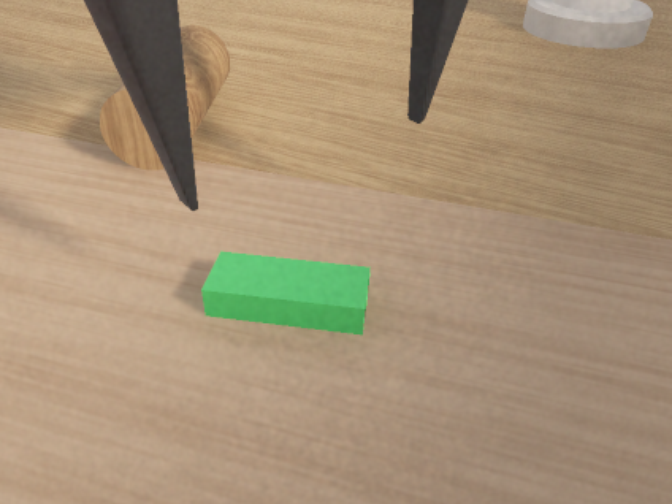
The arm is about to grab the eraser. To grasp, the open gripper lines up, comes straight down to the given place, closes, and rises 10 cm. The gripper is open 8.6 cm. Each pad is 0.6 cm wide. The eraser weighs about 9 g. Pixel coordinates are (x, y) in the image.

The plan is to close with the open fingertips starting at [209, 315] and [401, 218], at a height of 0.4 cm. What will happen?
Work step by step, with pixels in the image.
Way in: clear.
The fingers overlap it by 0.7 cm from their tips.
Width at the pads: 2.1 cm
Once gripped, the pads press on it about 10° from head-on.
Weight: about 9 g
Center of mass: [288, 291], 1.1 cm horizontally from the middle of where it's gripped
The pads can hold that.
Answer: It's held firmly, and lifts cleanly.
